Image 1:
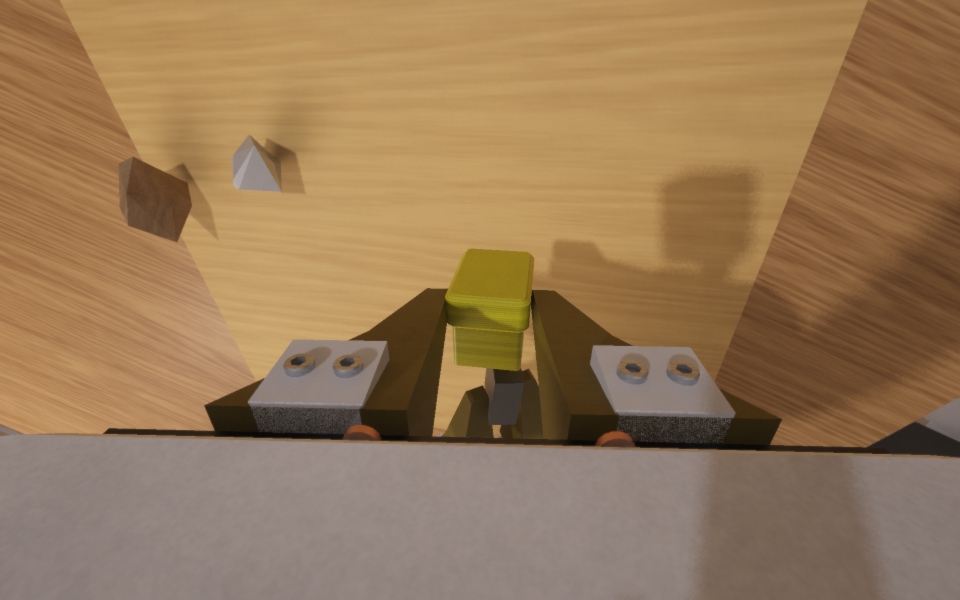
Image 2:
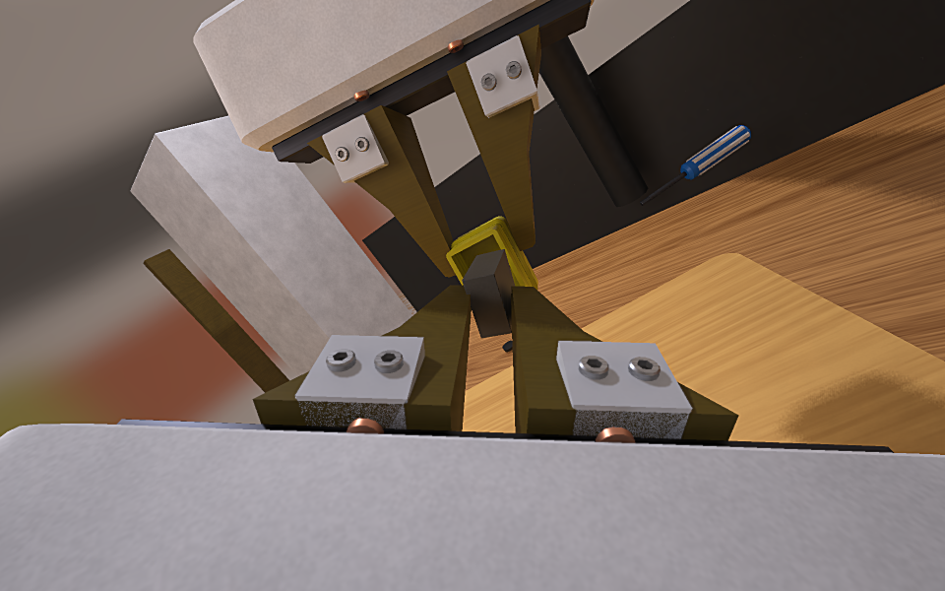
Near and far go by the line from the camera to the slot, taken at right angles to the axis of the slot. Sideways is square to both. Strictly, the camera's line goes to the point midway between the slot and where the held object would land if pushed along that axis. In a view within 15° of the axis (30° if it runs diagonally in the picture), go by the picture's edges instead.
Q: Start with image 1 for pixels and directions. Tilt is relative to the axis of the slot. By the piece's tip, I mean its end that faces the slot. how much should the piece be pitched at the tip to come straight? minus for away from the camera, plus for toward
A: -5°
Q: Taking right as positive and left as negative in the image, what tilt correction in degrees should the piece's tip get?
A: -5°
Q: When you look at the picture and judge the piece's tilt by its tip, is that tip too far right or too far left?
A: The tip is too far right.
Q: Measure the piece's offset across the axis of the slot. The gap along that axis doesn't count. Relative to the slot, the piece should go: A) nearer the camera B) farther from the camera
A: B
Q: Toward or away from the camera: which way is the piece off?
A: Toward the camera
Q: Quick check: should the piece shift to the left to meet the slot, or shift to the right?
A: It should shift to the left.
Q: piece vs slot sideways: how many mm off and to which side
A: 4.6 mm, right
